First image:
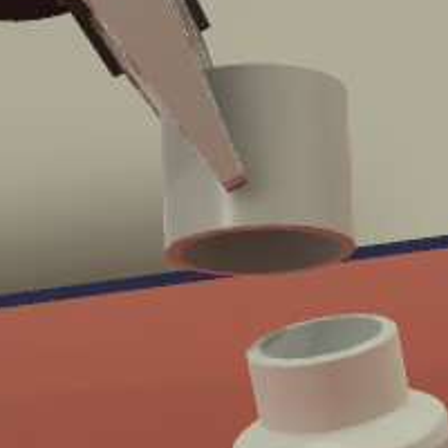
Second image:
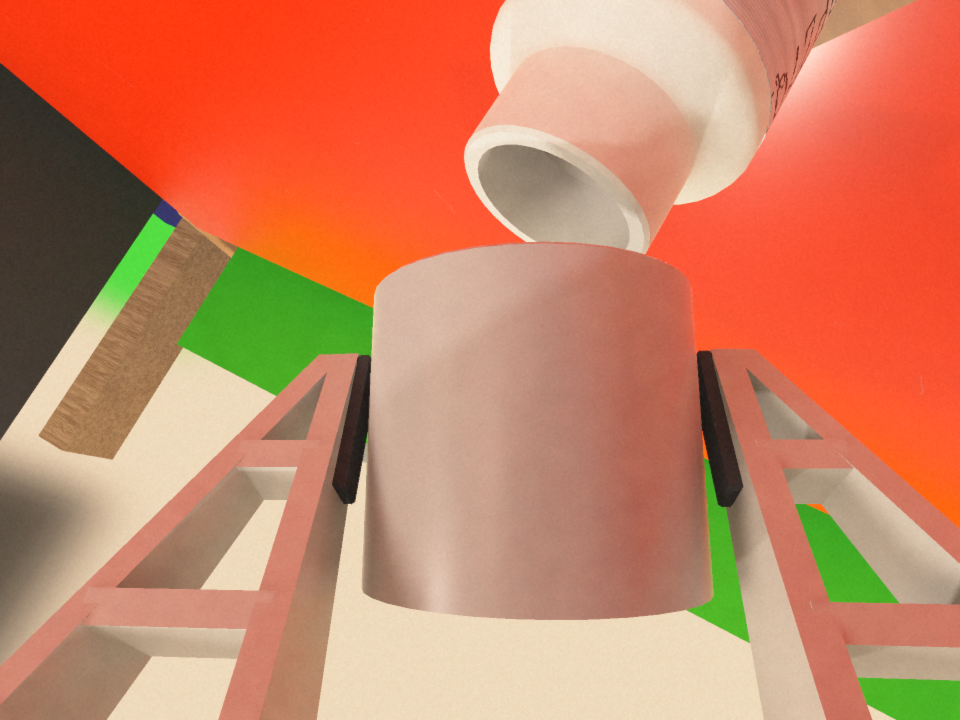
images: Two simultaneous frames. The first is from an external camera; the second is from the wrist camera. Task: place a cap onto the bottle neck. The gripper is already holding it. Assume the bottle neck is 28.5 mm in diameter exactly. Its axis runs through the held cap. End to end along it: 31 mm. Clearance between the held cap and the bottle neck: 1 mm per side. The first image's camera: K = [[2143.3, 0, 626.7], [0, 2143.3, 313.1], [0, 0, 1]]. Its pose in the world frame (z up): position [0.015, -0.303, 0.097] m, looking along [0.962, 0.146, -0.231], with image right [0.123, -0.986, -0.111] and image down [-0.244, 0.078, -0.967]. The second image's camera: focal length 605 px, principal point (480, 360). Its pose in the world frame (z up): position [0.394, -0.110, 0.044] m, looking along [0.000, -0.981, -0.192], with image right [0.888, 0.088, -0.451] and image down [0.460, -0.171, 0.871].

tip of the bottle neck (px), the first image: (321, 337)
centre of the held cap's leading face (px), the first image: (261, 252)
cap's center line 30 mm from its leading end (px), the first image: (254, 100)
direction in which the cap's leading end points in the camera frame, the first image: [0.08, 0.97, -0.23]
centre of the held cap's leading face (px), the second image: (529, 301)
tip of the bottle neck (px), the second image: (551, 207)
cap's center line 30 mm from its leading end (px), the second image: (533, 574)
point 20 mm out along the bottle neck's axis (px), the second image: (476, 327)
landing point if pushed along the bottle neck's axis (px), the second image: (596, 190)
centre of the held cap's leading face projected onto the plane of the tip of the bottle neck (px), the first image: (278, 336)

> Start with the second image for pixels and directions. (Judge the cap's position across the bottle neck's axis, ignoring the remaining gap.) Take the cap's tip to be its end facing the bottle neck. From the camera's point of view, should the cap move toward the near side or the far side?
Toward the far side.

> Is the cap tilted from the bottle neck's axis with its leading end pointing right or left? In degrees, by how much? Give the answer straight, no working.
left, 30°

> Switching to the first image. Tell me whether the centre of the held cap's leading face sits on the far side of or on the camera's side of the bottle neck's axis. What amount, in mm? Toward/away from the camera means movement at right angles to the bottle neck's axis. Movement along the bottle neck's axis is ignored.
far side, 6.8 mm

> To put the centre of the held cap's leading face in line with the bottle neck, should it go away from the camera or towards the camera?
towards

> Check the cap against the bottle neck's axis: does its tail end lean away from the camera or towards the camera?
away

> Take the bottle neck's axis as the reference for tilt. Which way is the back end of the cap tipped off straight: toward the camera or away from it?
The back end is tipped away from the camera.
